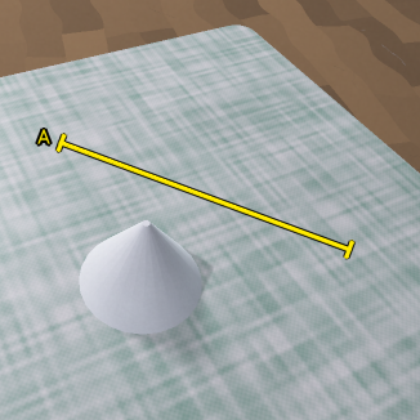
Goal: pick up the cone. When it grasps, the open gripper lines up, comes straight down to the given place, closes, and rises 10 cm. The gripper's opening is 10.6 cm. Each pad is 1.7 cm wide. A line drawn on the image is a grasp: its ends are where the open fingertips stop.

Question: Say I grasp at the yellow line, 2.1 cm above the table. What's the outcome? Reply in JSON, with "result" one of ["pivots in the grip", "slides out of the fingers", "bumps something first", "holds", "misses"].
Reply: {"result": "misses"}
